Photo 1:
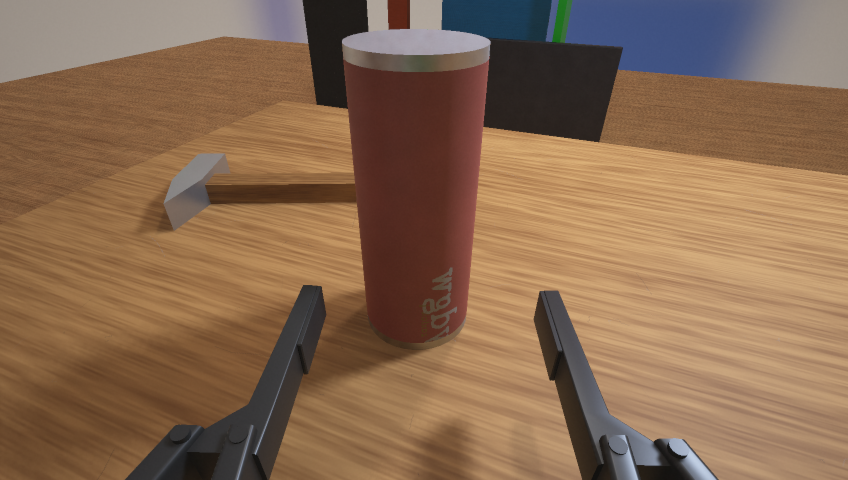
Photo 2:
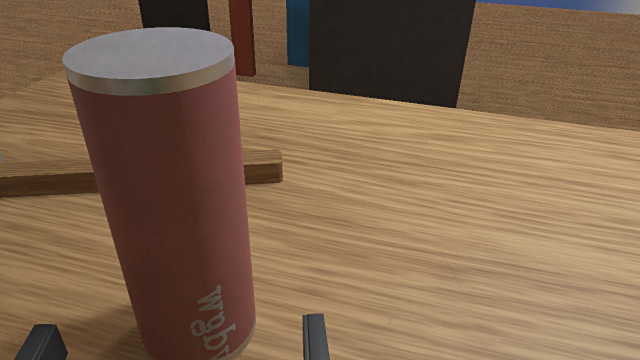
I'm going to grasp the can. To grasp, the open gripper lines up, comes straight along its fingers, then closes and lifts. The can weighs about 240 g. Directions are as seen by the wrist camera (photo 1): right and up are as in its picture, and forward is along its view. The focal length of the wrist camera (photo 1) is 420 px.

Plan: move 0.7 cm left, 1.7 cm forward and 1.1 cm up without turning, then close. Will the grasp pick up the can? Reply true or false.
false
